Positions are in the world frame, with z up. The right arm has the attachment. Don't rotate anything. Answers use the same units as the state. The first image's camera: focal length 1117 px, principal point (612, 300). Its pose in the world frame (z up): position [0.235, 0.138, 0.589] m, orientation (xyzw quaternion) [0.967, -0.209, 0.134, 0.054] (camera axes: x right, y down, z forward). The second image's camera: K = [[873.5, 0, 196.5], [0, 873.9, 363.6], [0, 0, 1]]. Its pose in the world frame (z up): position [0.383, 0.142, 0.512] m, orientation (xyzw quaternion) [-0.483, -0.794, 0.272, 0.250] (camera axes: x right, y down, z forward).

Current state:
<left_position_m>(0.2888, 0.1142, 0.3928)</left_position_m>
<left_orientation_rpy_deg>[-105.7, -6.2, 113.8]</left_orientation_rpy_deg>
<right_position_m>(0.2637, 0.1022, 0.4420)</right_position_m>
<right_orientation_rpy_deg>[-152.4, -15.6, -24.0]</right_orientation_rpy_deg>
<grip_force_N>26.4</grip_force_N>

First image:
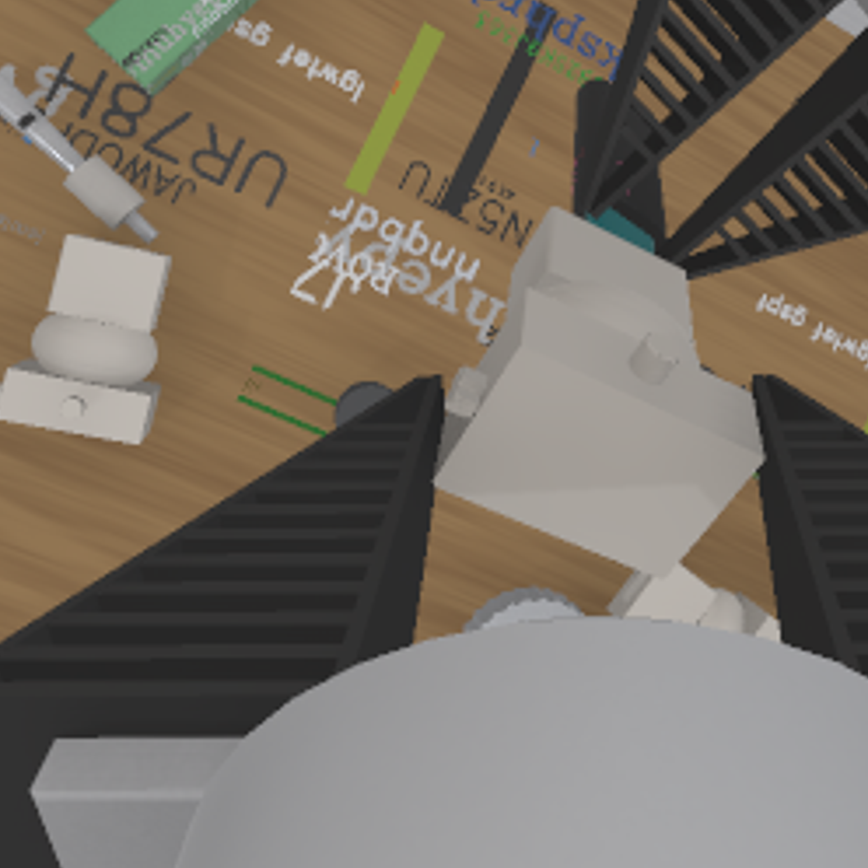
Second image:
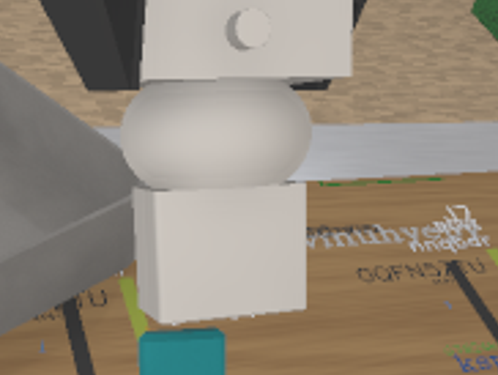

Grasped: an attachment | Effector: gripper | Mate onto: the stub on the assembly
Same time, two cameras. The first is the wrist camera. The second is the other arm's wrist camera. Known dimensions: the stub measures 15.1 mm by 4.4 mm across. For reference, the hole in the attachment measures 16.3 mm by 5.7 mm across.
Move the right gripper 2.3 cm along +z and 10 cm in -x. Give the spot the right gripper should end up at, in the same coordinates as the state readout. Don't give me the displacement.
(0.1637, 0.1022, 0.4650)
